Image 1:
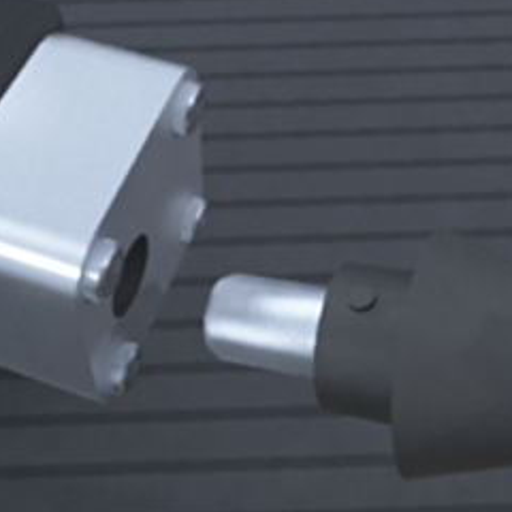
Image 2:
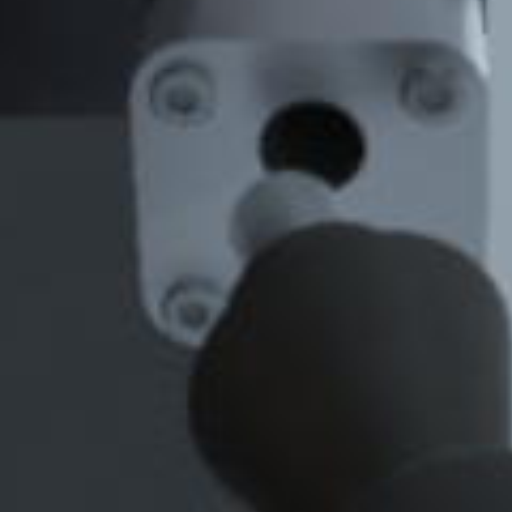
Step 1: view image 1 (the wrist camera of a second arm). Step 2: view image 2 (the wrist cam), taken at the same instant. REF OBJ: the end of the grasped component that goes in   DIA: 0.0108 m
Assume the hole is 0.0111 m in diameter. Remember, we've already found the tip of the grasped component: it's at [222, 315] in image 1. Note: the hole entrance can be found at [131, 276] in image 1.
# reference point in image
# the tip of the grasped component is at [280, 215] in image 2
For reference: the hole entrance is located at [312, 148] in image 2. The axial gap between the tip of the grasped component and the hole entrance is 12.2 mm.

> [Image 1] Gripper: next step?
Tilt the grasped component's tail end 7 degrees down in the image and 15 degrees away from the camera, pivoting on its tip. Move the grasped component 1.1 mm up in the image and 2.3 mm towards the camera. Then push it straight in.
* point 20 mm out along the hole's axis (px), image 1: [281, 325]
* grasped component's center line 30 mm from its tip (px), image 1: [464, 358]
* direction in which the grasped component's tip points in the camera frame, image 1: [-0.89, -0.10, 0.45]
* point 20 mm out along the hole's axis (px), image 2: [303, 261]
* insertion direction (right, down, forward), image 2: [0.01, -0.36, 0.93]
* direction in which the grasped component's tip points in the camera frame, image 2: [-0.29, -0.34, 0.90]
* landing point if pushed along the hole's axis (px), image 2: [287, 148]
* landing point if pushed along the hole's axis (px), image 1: [133, 285]
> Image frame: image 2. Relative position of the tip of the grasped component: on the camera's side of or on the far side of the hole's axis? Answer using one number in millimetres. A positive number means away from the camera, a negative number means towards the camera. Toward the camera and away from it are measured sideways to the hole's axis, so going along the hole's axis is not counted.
0.4
